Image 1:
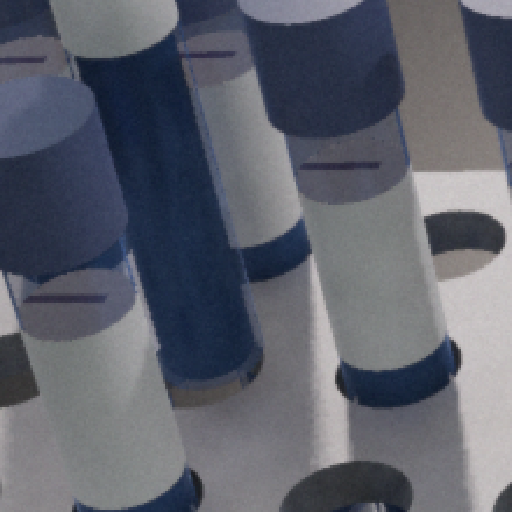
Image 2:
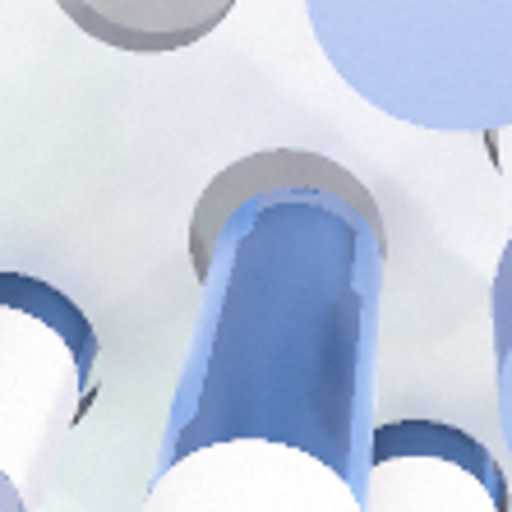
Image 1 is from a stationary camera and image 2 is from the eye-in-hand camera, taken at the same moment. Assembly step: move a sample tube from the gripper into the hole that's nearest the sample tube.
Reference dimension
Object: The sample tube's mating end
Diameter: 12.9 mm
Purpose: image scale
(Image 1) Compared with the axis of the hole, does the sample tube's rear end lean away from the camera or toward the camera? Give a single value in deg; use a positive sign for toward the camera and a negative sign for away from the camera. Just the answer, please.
0.0
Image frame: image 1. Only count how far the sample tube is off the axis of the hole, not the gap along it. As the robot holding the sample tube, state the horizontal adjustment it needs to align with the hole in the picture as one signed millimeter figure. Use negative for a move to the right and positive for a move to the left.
+1.5 mm
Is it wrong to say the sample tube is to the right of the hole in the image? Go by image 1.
No
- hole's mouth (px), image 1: x=201, y=368
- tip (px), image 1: x=212, y=359
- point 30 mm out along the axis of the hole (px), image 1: x=142, y=158
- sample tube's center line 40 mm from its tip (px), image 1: x=133, y=74
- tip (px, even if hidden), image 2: x=298, y=263
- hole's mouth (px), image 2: x=287, y=243
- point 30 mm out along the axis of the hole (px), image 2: x=258, y=401
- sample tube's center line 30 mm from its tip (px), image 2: x=271, y=426
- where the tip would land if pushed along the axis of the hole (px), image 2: x=299, y=258
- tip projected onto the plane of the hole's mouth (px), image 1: x=213, y=367
